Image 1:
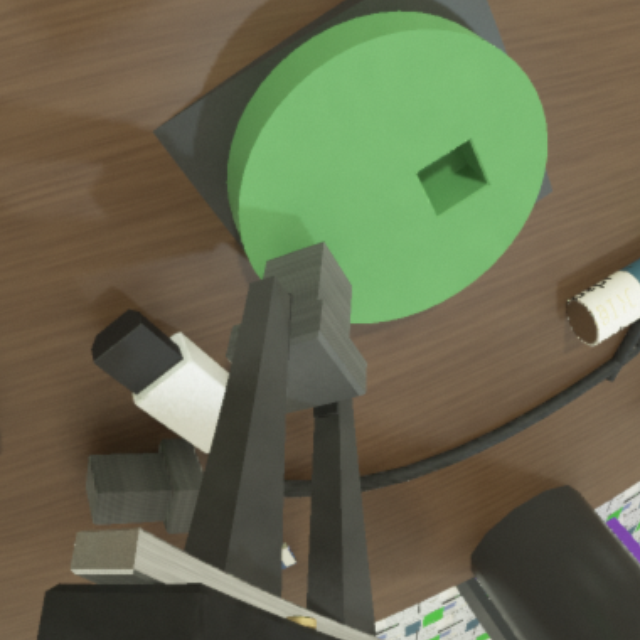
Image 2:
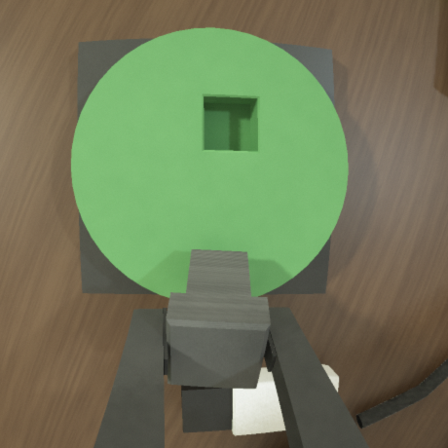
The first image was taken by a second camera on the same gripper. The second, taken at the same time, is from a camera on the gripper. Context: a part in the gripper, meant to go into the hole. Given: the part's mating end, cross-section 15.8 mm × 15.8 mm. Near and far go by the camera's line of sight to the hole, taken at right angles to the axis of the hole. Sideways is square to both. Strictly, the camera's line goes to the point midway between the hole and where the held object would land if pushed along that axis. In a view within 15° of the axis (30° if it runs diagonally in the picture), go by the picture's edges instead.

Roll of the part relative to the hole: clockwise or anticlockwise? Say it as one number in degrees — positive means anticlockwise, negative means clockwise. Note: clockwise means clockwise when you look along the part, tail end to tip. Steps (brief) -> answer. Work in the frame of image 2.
Across its tip, its midline runs from (192, 271) to (243, 273)
Matched to the hole, that would run from (192, 271) to (243, 273)
So it's rolled about 0°
Answer: 0

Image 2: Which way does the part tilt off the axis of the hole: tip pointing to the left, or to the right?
right

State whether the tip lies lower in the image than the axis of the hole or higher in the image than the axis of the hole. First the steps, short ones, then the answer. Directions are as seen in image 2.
Tip at (218, 272), hole at (231, 123)
Gap along the axis ≈ 5.2 mm
Pushed straight in, it lands at (216, 268)
Its miss has a component of 146.5 px toward the bottom of the picture
Scale that way ≈ 3.36 px/mm
Offset = 146.5 / 3.36 = 43.6 mm
Answer: lower

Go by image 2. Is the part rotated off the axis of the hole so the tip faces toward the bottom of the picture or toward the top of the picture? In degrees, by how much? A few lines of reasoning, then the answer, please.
Tip at (218, 272)
30 mm back along its center line: (215, 347)
If it were straight, that would be at (233, 307)
The difference has a component of 43.8 px toward the bottom of the picture
At about 4.07 px/mm, that's 43.8 / 4.07 = 10.8 mm
Its tail end leans asin(10.8 / 30) = 21° that way, so its tip points toward the top of the picture
Answer: up, 21°

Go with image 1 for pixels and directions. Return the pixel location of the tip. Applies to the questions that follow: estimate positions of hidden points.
(309, 272)

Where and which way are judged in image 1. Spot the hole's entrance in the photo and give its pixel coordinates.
(453, 179)

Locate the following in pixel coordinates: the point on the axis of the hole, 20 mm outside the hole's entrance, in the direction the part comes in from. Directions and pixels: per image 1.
(491, 220)

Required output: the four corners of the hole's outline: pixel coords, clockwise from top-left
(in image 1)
(416, 174), (470, 140), (488, 185), (438, 217)

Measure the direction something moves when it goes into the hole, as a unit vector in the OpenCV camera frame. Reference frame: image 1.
[-0.30, -0.50, 0.81]

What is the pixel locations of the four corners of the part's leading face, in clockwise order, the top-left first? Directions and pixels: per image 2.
(193, 249), (245, 252), (241, 293), (192, 290)

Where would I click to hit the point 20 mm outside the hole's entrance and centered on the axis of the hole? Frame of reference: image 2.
(243, 113)

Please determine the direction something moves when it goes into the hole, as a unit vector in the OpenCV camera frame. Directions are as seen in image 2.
[0.04, -0.22, 0.98]

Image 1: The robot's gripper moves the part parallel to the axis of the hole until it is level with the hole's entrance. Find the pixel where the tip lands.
(303, 260)
